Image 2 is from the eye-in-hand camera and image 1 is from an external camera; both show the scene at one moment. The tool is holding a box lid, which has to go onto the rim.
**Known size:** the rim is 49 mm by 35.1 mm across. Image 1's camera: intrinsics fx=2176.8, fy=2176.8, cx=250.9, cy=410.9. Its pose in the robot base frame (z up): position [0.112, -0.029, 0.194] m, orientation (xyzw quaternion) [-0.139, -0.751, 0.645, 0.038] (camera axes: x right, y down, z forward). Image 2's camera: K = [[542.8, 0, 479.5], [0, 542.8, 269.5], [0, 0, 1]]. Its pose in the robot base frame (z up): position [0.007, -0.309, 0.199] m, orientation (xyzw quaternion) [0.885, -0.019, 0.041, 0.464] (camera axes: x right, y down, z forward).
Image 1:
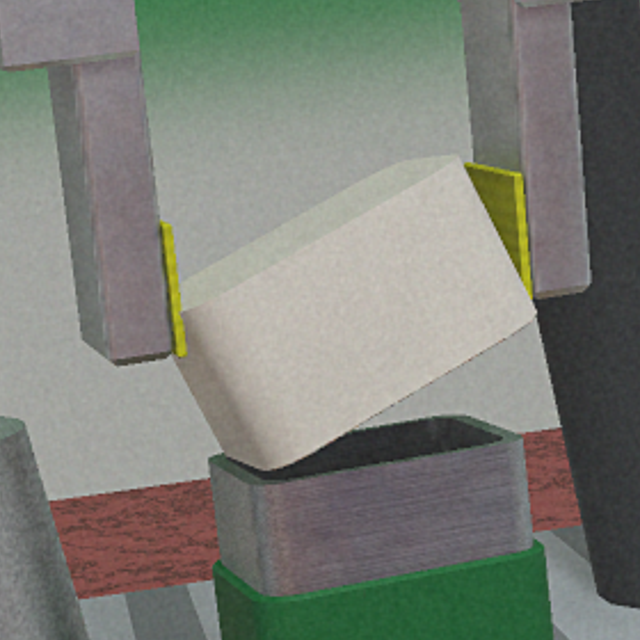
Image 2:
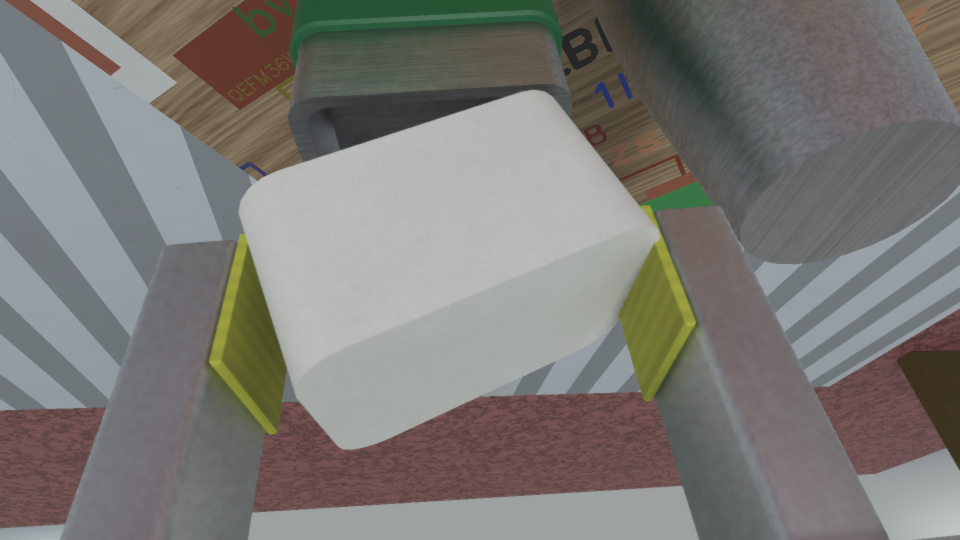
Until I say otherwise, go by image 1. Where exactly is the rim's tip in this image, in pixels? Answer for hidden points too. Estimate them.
(362, 447)
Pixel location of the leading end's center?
(377, 385)
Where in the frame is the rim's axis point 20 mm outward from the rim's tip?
(348, 334)
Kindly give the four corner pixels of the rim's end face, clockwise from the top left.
(201, 456), (458, 412), (532, 439), (253, 488)
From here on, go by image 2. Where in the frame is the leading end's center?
(416, 211)
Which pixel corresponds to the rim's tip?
(437, 167)
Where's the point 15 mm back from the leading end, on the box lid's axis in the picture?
(450, 275)
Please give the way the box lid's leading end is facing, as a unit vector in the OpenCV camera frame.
[-0.43, -0.77, 0.46]
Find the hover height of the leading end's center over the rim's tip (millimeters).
10.3
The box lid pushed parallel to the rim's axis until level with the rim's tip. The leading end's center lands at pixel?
(415, 170)
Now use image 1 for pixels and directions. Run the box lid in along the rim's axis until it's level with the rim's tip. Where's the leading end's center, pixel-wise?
(384, 443)
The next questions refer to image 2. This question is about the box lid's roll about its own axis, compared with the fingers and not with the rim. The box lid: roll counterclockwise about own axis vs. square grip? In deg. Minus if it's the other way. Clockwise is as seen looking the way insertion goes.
-0.6
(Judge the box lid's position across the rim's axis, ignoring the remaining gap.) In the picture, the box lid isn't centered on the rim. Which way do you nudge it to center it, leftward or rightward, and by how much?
Rightward, 4.1 mm
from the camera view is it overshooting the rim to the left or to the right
to the left
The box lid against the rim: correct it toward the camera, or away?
toward the camera
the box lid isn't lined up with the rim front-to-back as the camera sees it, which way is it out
back, away from the camera
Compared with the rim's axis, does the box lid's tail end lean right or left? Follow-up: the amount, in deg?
20.7° right
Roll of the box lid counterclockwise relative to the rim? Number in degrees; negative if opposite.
0.0
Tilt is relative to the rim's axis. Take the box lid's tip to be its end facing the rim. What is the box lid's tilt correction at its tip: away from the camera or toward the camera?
The tip needs 2.5° away from the camera.
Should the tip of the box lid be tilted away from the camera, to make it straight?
Yes
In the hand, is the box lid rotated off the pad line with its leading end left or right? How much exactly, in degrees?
20.5° left
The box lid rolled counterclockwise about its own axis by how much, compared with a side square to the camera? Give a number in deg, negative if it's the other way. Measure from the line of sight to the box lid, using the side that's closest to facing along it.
-12.1
